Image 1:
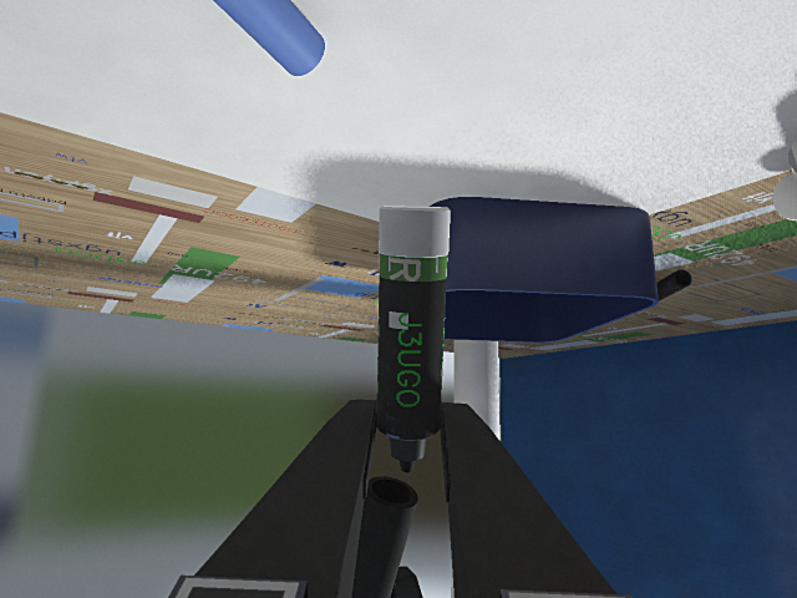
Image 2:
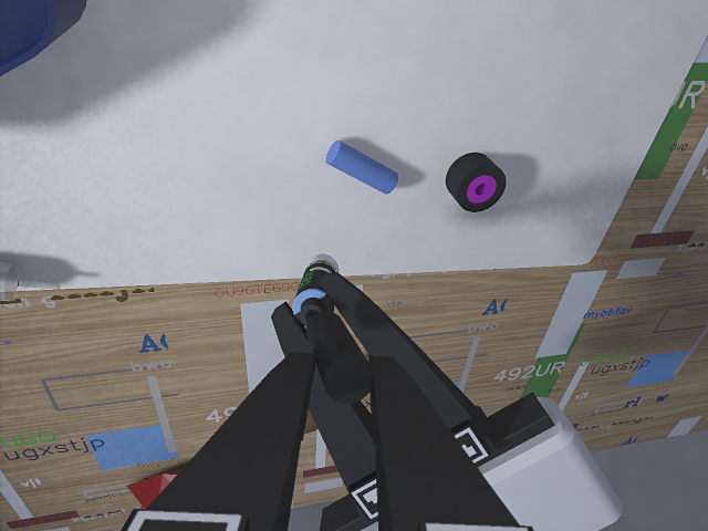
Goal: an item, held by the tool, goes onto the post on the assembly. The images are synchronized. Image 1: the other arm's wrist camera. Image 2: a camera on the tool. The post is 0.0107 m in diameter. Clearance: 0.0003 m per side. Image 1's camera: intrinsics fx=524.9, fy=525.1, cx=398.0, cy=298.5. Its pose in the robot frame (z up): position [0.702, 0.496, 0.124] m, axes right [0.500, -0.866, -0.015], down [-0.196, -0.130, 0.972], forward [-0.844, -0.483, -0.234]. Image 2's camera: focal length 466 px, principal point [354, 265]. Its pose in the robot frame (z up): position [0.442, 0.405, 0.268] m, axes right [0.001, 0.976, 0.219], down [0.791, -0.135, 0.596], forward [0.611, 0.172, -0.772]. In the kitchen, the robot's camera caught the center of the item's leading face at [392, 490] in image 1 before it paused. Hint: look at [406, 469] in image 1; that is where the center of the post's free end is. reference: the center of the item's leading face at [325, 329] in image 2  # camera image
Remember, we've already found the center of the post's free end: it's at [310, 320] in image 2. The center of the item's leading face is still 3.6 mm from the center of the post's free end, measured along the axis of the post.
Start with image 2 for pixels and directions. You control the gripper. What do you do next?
Swing the item's back end 10° left and 8° to the far side, pivoting on its leading end. Move the item 6 mm left and 1 mm to the near side. Then push it straight on.
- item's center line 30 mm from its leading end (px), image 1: [365, 586]
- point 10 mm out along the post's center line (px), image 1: [405, 502]
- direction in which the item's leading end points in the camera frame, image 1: [0.25, -0.95, -0.17]
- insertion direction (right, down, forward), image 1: [0.02, -0.98, -0.20]
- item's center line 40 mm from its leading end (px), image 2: [344, 369]
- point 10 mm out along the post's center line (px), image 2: [308, 331]
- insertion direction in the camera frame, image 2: [0.00, -0.27, 0.96]
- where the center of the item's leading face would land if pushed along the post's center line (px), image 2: [325, 325]
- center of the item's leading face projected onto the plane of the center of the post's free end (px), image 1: [392, 478]
